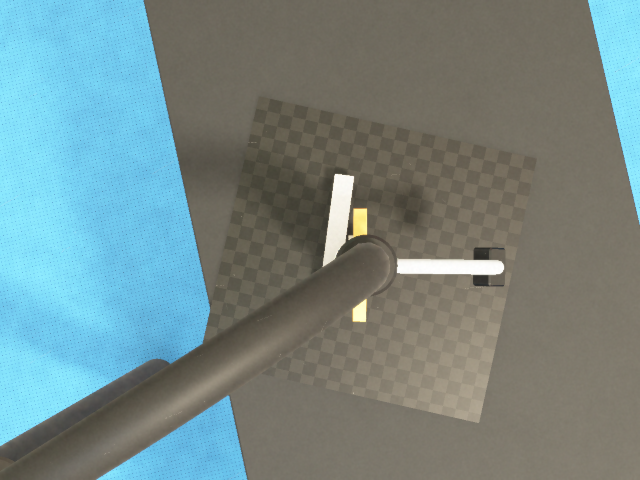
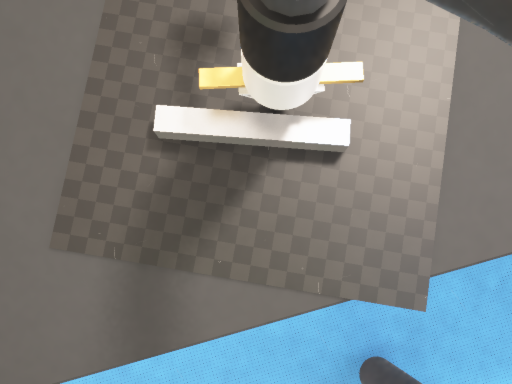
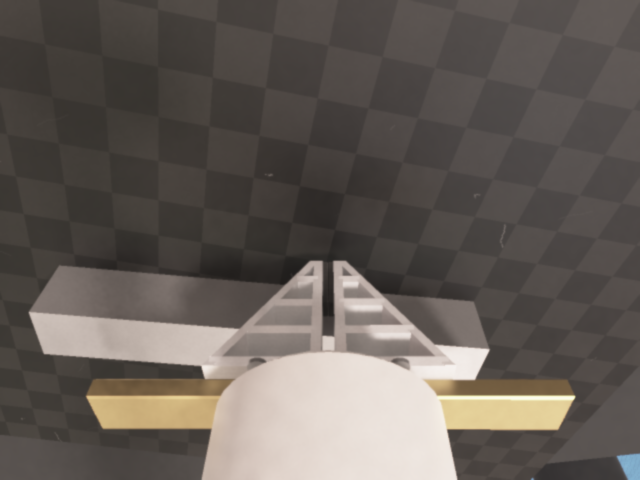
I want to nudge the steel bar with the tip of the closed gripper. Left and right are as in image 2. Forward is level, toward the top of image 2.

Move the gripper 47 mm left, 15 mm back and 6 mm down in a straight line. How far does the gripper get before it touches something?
About 26 mm
